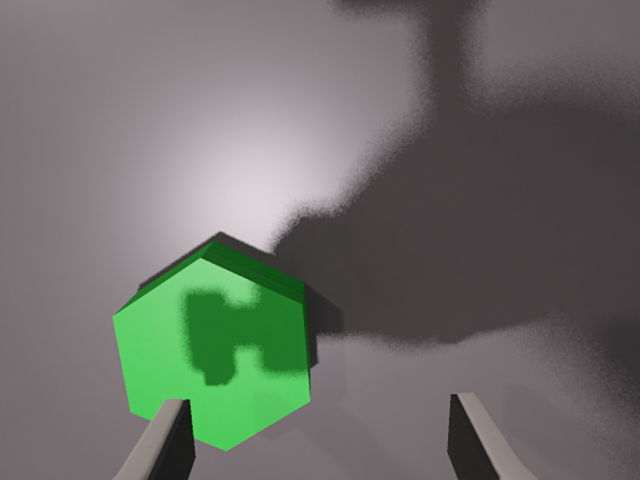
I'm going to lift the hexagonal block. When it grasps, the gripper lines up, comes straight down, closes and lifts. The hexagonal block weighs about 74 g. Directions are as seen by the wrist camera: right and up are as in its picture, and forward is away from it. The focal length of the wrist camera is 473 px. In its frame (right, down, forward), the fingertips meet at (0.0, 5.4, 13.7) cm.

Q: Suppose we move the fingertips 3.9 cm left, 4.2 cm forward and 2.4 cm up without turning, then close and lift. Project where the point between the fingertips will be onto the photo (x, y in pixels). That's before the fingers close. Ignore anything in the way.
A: (218, 319)

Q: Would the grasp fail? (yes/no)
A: no
